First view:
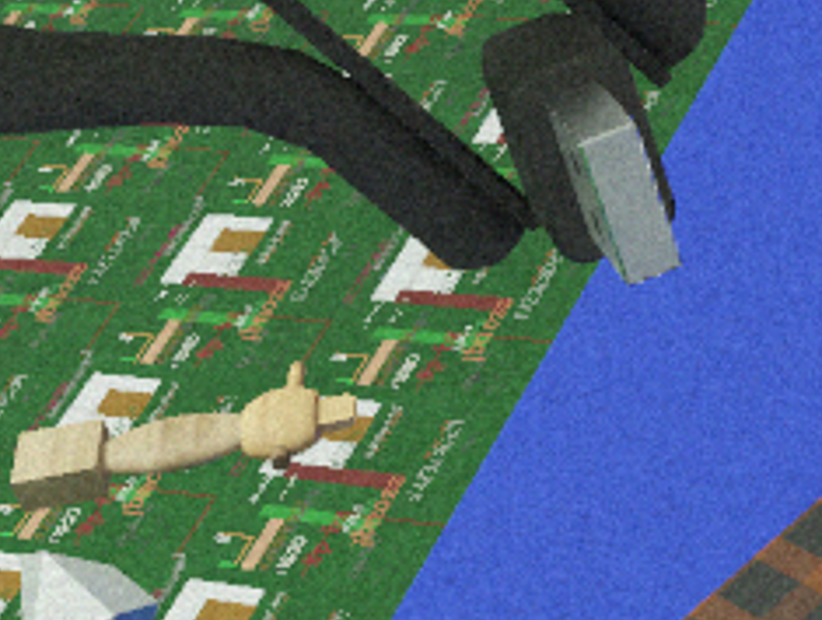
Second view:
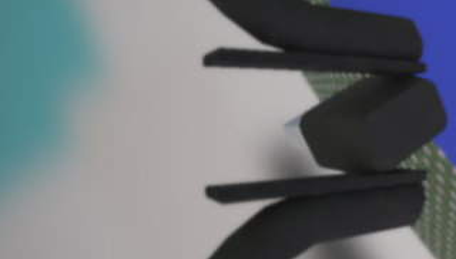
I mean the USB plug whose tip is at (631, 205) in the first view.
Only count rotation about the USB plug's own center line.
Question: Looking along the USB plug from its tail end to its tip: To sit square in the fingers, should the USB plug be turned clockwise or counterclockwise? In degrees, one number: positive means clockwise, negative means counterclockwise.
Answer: 27.9
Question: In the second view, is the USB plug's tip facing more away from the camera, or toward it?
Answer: Away
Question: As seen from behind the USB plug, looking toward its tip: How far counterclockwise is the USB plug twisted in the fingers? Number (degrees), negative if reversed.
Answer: 27.9
